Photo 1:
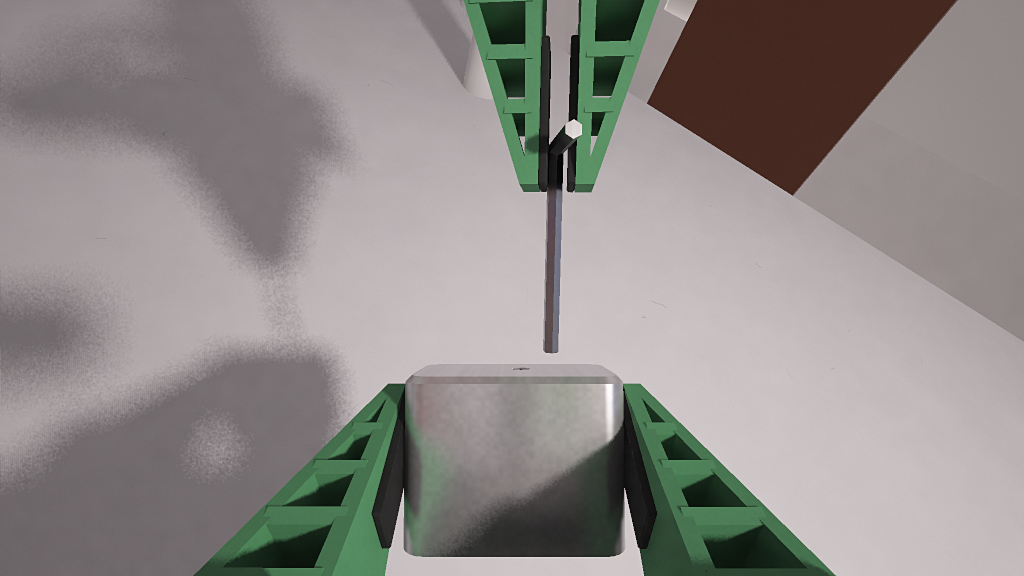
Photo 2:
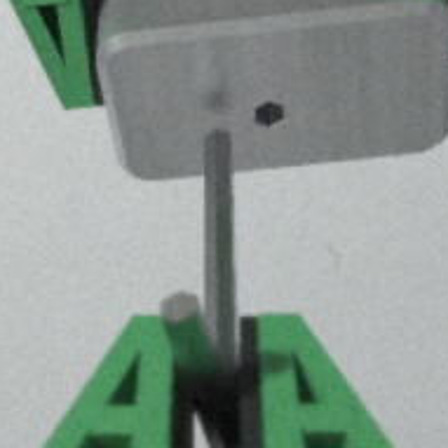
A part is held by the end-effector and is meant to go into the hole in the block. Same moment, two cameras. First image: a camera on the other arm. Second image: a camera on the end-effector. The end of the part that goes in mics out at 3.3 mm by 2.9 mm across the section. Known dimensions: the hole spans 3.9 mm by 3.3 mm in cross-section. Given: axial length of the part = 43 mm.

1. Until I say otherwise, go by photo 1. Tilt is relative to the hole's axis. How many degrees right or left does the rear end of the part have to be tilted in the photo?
2° left.
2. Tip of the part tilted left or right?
Left
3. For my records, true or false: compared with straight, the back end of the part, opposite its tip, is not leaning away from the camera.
True
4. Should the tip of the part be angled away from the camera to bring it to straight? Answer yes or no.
no
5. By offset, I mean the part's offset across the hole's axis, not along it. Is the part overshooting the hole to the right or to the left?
right
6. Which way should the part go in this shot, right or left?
It should go left.
